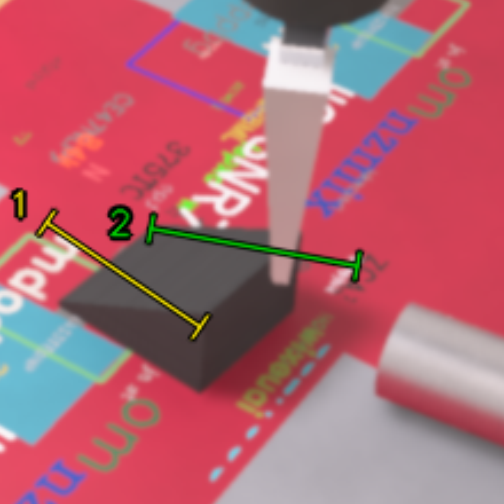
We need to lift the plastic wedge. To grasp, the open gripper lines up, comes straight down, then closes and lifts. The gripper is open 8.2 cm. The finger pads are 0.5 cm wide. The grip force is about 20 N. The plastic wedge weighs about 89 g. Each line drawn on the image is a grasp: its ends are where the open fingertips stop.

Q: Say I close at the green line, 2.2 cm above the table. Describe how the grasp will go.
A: It slips out of the fingers as they lift.
